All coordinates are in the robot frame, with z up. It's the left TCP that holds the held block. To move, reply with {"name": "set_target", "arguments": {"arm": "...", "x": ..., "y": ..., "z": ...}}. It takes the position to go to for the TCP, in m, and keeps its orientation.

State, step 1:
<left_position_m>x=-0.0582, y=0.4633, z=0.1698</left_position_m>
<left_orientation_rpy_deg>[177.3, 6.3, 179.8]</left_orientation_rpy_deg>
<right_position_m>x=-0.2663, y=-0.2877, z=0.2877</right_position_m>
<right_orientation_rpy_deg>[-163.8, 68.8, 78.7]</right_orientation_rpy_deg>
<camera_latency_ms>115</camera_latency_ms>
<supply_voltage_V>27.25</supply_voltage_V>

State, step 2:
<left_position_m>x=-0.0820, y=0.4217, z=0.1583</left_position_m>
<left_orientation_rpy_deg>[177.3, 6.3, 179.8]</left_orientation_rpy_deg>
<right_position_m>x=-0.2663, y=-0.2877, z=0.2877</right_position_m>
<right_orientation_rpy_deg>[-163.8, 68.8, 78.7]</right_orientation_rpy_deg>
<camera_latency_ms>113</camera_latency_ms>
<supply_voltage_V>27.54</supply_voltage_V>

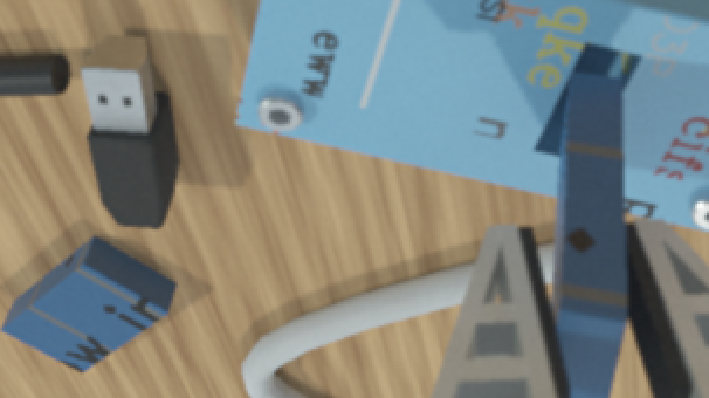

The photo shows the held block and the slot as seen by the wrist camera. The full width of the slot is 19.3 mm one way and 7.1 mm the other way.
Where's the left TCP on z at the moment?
0.1583 m
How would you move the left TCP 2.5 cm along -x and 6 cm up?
{"name": "set_target", "arguments": {"arm": "left", "x": -0.1070, "y": 0.4217, "z": 0.2183}}
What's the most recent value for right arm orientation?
[-163.8, 68.8, 78.7]
